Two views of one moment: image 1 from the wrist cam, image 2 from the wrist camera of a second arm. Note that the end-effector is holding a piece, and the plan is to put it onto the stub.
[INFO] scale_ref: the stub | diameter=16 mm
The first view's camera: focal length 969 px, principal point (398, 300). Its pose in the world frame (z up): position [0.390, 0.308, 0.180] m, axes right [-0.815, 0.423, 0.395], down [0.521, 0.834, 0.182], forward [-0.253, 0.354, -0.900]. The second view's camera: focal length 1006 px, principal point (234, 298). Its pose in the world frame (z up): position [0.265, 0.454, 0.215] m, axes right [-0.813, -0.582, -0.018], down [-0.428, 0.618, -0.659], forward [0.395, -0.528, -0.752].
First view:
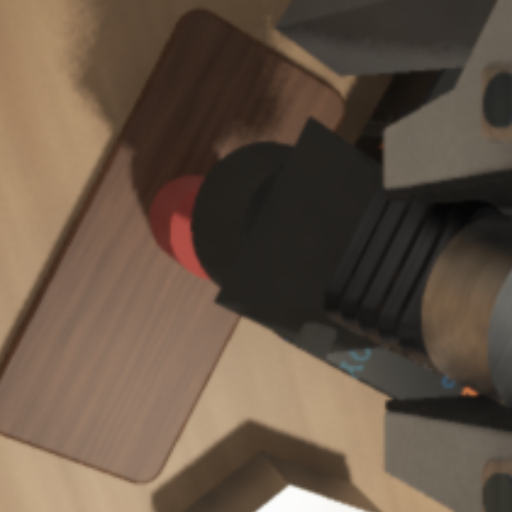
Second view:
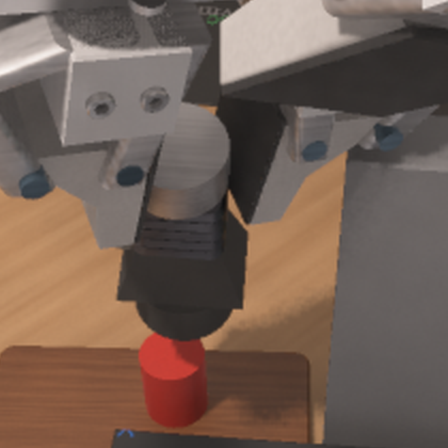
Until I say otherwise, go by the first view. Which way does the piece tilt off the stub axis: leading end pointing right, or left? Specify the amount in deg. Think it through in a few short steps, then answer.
Leading end at (263, 221)
50 mm back along its center line: (501, 305)
If it were straight, that would be at (402, 276)
The difference has a component of 106.9 px right
At about 8.95 px/mm, that's 106.9 / 8.95 = 11.9 mm
Its tail end leans asin(11.9 / 50) = 14° that way, so its leading end points left
Answer: Left, 14 degrees

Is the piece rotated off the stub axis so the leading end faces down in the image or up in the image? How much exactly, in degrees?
Up, 5 degrees

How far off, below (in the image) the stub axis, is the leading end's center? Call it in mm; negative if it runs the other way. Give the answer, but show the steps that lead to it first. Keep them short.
Leading end at (263, 221), stub at (219, 232)
Gap along the axis ≈ 20.6 mm
Pushed straight on, it lands at (228, 207)
Its miss has a component of 24.7 px up in the image
Scale that way ≈ 6.13 px/mm
Offset = 24.7 / 6.13 = 4.0 mm
Answer: -4.0
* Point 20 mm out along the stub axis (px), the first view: (251, 249)
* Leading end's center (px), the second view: (185, 295)
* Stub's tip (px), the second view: (171, 353)
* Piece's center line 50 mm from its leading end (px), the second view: (177, 171)
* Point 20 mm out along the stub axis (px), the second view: (166, 298)
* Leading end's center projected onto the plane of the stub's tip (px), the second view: (189, 352)

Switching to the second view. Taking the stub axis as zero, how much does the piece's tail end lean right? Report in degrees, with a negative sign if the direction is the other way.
0

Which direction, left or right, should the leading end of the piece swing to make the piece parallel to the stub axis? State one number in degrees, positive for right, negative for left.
0
